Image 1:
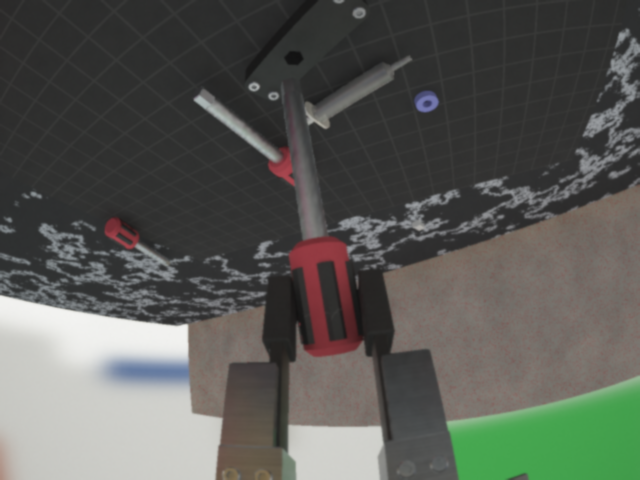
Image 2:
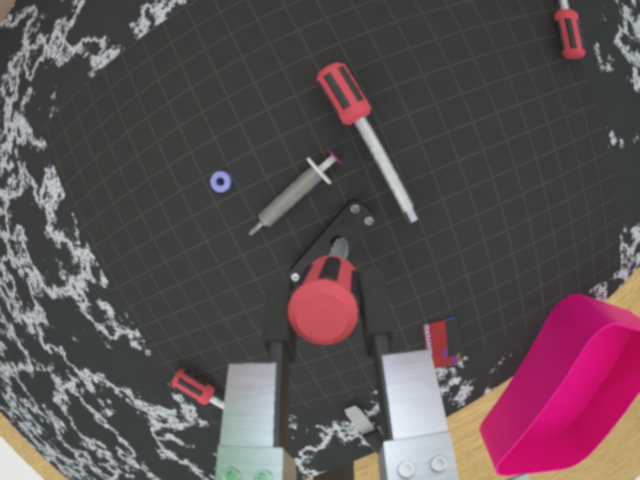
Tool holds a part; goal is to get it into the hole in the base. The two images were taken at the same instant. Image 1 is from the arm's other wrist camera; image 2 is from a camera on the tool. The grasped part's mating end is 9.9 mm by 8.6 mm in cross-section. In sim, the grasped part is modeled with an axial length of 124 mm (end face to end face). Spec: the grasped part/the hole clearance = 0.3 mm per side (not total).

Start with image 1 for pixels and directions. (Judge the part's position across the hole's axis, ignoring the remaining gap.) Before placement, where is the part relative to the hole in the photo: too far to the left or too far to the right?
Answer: It's too far to the left.
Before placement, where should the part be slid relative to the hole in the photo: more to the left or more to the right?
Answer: It should be slid more to the right.
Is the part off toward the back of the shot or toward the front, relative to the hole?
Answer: Toward the back
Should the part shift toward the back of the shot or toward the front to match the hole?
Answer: Toward the front
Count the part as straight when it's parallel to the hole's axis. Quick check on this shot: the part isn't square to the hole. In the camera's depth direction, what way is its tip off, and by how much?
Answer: Toward the camera, 7°
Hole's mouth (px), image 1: [293, 58]
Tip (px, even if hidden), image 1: [290, 83]
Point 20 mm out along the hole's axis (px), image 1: [296, 81]
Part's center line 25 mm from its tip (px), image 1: [296, 122]
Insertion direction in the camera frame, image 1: [-0.10, -0.92, 0.38]
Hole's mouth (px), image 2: [337, 242]
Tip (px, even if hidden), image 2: [341, 244]
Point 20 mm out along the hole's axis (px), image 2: [337, 250]
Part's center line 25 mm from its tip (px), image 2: [339, 251]
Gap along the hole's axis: 16.8 mm
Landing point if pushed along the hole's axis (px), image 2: [341, 237]
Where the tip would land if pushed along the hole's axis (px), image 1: [288, 63]
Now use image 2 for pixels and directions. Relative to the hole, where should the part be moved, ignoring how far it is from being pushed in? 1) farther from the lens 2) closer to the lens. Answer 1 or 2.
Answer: 1
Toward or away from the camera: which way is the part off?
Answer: Toward the camera
